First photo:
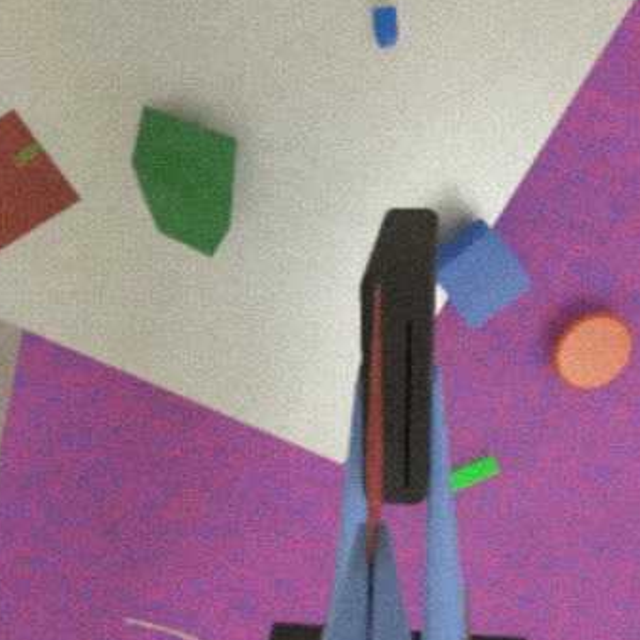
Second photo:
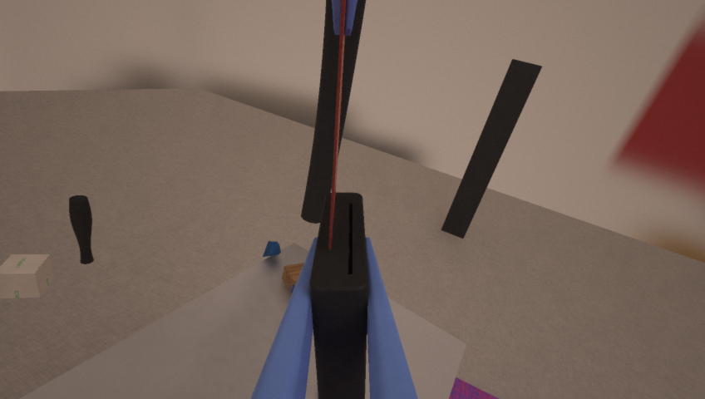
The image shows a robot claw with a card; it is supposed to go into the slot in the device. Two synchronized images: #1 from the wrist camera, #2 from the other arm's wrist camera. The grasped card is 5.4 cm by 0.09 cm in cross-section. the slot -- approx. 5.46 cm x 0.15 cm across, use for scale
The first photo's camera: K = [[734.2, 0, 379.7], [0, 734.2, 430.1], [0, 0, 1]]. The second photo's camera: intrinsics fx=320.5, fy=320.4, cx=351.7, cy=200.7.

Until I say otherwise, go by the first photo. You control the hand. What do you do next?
Tilt the card's rear end 4° left, pivoting on its tip. Move the card 9.6 mm right and 10.2 mm to the far side. Then guide it straight in.
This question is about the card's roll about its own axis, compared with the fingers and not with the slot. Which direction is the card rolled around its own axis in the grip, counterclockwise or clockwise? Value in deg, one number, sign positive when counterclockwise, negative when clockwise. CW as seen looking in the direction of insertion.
0
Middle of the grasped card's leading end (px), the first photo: (379, 376)
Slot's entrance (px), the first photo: (407, 409)
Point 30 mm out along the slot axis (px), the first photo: (401, 464)
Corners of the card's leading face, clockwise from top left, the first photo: (376, 288), (379, 288), (382, 453), (379, 453)
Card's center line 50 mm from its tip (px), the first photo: (376, 475)
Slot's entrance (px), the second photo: (350, 232)
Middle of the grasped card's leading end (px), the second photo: (332, 214)
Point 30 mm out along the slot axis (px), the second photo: (350, 164)
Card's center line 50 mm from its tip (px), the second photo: (339, 99)
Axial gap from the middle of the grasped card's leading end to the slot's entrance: 2.2 mm
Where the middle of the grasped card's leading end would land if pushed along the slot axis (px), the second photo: (332, 218)
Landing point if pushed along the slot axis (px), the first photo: (380, 372)
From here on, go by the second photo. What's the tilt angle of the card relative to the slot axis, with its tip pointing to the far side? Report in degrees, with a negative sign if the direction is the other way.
1
